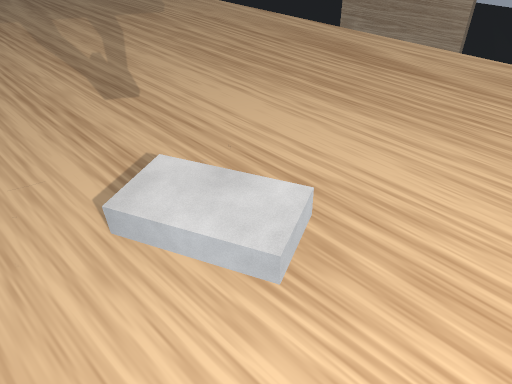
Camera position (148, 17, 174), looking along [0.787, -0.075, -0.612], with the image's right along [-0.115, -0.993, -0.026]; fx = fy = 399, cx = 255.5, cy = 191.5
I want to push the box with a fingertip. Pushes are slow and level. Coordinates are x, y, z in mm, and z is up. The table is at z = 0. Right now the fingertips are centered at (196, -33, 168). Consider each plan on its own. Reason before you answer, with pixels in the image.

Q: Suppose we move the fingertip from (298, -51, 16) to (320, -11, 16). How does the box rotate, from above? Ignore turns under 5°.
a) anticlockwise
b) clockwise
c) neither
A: Center of mass: (211, 210)
Path: (355, 242) to (277, 222)
The line of the push goes through the center of mass.
That leaves almost no lever to turn it.
Answer: c

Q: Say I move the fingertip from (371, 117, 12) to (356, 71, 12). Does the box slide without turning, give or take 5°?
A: Center of mass: (211, 210)
Path: (76, 194) to (143, 202)
The line of the push goes through the center of mass.
That leaves almost no lever to turn it.
Answer: Yes.

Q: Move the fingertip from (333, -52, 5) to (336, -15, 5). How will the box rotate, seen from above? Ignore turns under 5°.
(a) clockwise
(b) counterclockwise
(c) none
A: Center of mass: (211, 210)
Path: (336, 214) to (279, 217)
Looking along the push, its line passes 2 mm left of the center of mass.
That leaves almost no lever to turn it.
Answer: c

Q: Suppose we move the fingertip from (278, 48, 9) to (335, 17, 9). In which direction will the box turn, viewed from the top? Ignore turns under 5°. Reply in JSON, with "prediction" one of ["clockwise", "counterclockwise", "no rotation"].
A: Center of mass: (211, 210)
Path: (173, 299) to (228, 218)
Looking along the push, its line passes 12 mm right of the center of mass.
Pushing on the right turns it counterclockwise.
Answer: {"prediction": "counterclockwise"}
